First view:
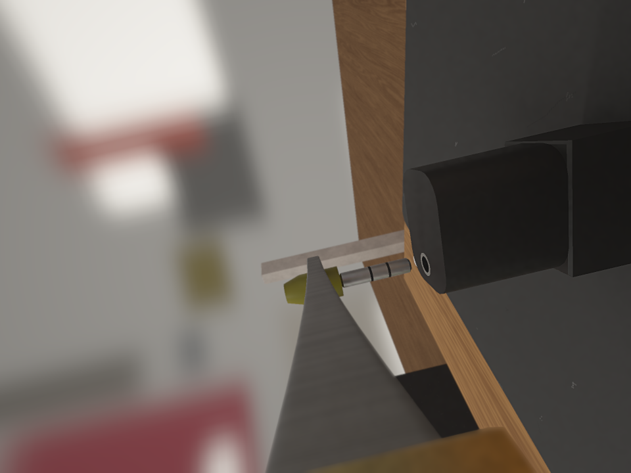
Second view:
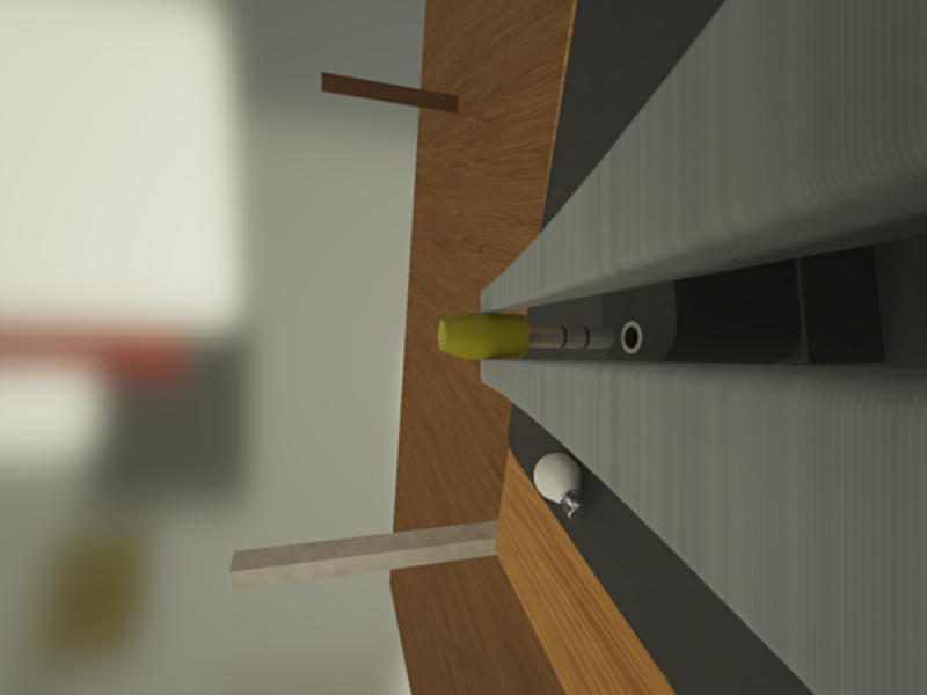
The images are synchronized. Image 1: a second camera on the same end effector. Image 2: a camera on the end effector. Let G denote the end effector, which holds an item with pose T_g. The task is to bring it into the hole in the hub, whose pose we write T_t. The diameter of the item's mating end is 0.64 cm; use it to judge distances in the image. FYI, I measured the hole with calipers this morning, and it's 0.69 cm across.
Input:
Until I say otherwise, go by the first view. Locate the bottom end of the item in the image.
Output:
(409, 264)
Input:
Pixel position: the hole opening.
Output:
(425, 264)
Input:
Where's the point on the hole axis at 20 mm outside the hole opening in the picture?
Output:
(378, 275)
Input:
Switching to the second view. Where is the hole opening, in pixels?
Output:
(631, 337)
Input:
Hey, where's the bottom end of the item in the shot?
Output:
(609, 337)
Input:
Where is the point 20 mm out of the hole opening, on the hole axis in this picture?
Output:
(573, 336)
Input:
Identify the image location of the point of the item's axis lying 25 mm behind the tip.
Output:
(535, 336)
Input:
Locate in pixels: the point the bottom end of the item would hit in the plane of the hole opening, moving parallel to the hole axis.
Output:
(625, 337)
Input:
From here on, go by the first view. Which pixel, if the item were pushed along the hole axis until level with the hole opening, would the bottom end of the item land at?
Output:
(422, 261)
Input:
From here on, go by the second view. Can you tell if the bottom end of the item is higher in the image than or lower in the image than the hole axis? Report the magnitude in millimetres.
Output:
0.1 mm lower
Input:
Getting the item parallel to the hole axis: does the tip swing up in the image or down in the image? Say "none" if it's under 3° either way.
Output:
none
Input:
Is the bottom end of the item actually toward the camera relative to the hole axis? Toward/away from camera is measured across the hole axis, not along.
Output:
no
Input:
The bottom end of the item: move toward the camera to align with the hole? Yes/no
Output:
yes
